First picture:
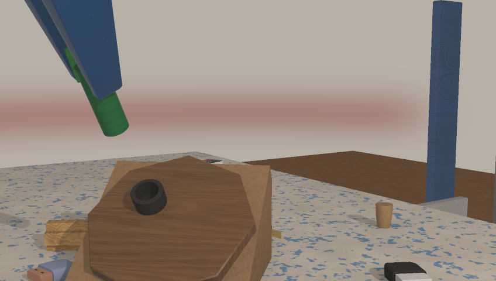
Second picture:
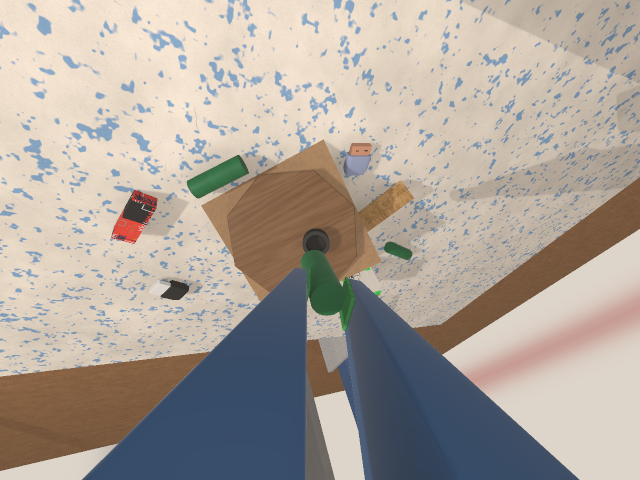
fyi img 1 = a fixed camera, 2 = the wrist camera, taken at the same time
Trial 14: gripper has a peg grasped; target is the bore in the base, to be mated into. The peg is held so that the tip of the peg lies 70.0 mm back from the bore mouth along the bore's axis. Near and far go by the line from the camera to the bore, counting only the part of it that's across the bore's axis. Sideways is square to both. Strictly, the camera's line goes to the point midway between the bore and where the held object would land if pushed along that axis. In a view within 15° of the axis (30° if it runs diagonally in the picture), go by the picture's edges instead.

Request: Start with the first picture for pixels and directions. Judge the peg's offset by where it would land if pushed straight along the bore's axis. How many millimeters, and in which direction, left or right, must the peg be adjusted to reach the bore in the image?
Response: 4.5 mm, right

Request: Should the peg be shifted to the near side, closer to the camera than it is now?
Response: No

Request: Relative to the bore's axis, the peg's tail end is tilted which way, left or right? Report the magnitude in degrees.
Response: Left, 2°

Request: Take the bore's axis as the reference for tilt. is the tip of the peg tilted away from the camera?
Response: no

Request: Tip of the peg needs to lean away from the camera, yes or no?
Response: Yes
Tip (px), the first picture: (116, 128)
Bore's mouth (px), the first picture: (146, 191)
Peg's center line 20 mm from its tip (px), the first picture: (105, 103)
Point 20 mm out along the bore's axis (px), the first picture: (139, 172)
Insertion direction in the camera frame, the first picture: [0.12, 0.72, 0.69]
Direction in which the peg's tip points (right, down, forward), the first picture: [0.21, 0.78, 0.59]
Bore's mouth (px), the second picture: (316, 244)
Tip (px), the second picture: (313, 262)
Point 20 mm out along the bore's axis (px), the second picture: (316, 250)
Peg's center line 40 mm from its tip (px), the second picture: (325, 290)
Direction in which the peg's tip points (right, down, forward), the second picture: [-0.15, -0.29, 0.95]
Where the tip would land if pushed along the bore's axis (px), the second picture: (313, 237)
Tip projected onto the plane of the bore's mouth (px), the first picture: (142, 198)

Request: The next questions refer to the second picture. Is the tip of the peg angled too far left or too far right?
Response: Too far left
